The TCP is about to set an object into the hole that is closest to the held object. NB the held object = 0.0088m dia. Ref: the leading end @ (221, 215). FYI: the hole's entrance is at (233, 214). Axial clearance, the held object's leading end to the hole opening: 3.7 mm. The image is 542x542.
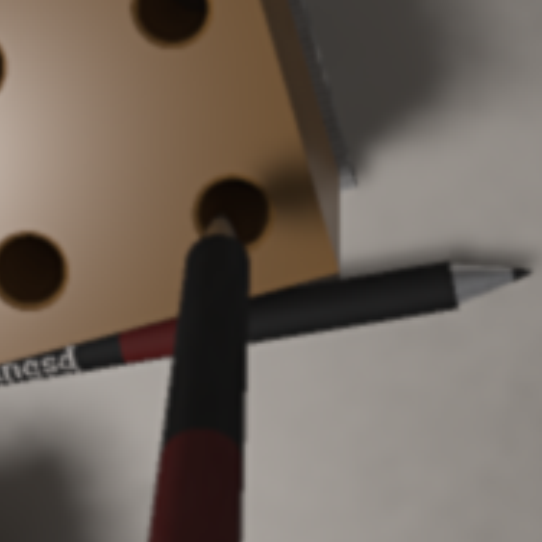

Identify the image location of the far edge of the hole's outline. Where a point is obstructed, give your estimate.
(223, 248)

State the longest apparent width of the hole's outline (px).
73 px

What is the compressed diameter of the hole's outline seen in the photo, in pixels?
71 px

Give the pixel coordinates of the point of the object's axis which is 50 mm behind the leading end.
(204, 430)

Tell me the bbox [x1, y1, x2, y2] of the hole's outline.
[197, 179, 269, 250]

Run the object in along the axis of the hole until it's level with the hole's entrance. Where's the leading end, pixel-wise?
(224, 207)

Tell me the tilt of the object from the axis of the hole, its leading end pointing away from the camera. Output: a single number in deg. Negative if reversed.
-8

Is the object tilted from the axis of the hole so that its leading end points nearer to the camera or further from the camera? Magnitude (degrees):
Nearer, 8°

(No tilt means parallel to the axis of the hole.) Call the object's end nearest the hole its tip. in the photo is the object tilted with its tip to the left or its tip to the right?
left

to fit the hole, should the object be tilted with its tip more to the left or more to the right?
right
